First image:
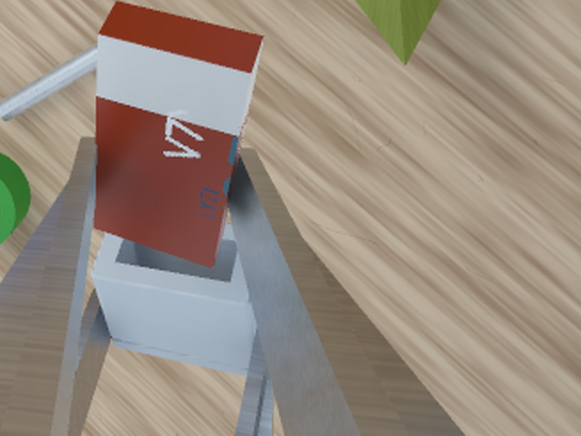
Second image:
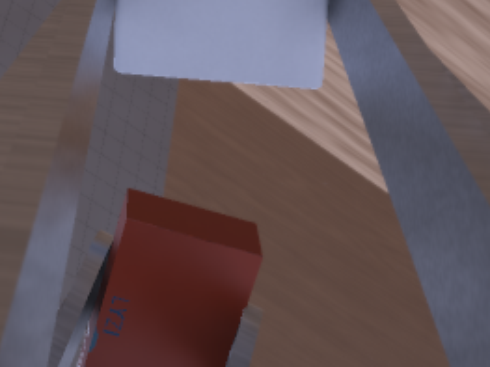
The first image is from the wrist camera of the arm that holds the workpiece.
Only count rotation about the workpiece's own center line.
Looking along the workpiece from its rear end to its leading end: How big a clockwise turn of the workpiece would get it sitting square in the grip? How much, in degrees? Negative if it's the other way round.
-16
